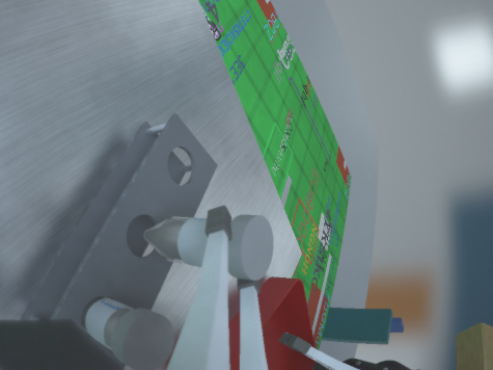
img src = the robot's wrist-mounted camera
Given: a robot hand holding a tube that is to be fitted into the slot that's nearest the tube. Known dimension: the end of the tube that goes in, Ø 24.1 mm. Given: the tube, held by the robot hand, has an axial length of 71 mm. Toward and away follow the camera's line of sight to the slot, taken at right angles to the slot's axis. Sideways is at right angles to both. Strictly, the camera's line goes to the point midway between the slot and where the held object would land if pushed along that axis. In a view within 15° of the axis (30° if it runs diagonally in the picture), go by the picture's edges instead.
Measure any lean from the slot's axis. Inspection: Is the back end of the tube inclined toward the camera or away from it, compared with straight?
The back end is inclined 3° away from the camera.
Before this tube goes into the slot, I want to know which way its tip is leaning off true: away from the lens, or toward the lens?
Toward the lens
